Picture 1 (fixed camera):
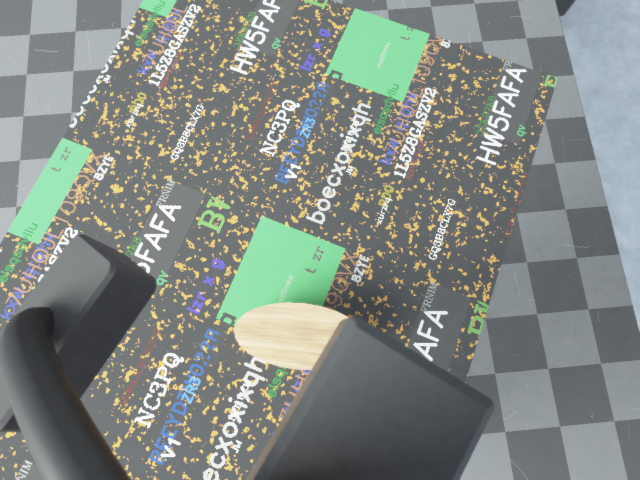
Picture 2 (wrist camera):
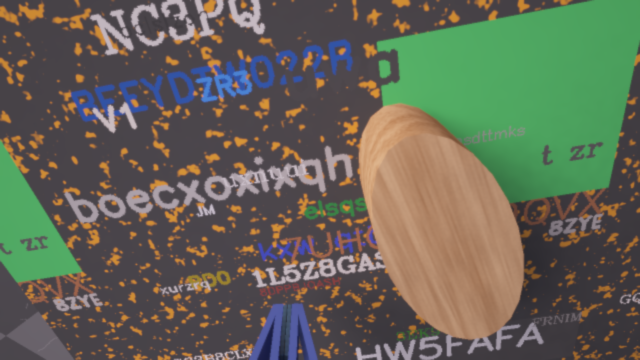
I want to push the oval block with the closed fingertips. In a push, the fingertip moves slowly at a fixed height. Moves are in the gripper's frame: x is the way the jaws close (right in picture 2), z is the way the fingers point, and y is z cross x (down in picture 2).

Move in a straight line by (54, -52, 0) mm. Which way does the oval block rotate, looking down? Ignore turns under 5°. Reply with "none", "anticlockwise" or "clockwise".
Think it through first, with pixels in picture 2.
The push goes from (288, 314) to (454, 188).
In picture 2, it goes mostly right.
The center of mass is at (436, 225). Projected to the push's height, it's at (442, 235).
The push's line passes above the center of mass.
Pushing right, above the center of mass, turns it clockwise.
Answer: clockwise

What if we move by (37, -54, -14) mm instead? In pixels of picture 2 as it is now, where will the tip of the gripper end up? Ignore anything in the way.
(412, 208)
